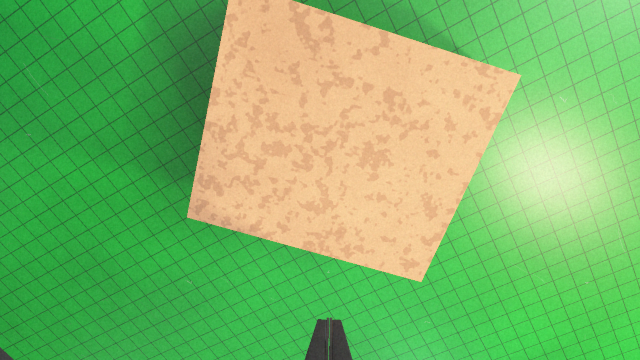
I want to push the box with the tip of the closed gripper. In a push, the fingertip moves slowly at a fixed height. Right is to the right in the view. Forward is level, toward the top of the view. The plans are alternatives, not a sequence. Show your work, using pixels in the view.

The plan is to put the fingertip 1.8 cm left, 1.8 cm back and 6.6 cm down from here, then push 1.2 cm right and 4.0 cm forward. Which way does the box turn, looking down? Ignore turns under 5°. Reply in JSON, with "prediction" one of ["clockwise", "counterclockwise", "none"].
Center of mass: [339, 136]
Path: [293, 259] to [318, 185]
Looking along the push, its line passes 0.1 cm left of the center of mass.
That leaves almost no lever to turn it.
Answer: {"prediction": "none"}

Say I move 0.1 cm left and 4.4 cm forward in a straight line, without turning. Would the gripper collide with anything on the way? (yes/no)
Path of the gripper's tip: [329, 328] to [326, 204]
Height above the table: 7.1 cm to 7.1 cm
Nothing is in the way.
Answer: no

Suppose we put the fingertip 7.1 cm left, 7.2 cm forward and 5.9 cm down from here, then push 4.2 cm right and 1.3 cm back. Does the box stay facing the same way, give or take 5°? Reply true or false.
Center of mass: [339, 136]
Path: [153, 73] to [260, 106]
The line of the push goes through the center of mass.
That leaves almost no lever to turn it.
Answer: true

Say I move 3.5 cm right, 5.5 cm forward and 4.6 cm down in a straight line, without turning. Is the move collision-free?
Path of the gripper's tip: [329, 328] to [426, 127]
Height above the table: 7.1 cm to 2.5 cm
After 5.3 cm, a finger hits the box at [397, 175].
Answer: No

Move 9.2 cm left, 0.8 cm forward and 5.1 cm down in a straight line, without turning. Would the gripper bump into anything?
Path of the gripper's tip: [329, 328] to [122, 226]
Height above the table: 7.1 cm to 2.0 cm
Nothing is in the way.
Answer: No.
